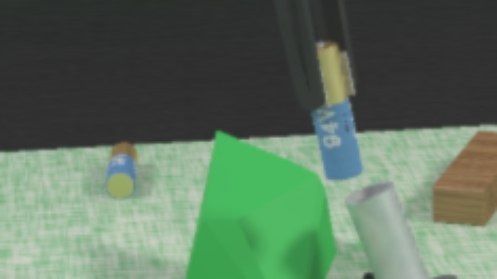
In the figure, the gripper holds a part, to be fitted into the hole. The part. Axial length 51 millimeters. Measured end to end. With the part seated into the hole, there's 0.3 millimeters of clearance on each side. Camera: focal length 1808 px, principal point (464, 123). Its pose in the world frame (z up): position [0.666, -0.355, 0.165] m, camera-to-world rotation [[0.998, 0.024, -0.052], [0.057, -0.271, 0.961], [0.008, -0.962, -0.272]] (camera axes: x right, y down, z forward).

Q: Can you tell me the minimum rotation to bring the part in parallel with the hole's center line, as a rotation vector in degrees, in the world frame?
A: [-1, -10, 0]
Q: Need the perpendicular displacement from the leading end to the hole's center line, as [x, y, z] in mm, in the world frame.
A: [2.4, 15.7, 1.0]
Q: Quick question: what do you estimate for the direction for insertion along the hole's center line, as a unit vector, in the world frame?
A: [0.35, 0.01, -0.94]
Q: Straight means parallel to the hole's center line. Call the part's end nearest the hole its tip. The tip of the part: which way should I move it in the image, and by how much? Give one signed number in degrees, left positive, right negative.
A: -10°
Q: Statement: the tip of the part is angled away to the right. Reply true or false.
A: false
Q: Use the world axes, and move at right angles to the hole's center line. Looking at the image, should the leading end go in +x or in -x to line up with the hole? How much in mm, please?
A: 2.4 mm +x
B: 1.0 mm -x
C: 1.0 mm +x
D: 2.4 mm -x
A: A
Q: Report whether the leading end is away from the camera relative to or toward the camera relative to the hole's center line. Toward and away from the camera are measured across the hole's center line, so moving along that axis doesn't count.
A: Toward
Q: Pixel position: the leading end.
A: (344, 174)
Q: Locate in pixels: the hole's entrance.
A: (368, 191)
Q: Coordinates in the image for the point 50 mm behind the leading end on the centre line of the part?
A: (318, 46)
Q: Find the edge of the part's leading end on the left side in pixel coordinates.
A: (325, 178)
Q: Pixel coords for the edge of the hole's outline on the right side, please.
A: (386, 184)
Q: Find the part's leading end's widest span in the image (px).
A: 38 px
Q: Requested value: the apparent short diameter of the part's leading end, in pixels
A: 11 px
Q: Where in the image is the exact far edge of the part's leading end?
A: (342, 169)
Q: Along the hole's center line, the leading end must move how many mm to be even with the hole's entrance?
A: 13.6 mm
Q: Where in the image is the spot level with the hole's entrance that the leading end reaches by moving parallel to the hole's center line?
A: (357, 207)
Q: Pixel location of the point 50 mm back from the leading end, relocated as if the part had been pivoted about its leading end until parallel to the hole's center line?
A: (295, 51)
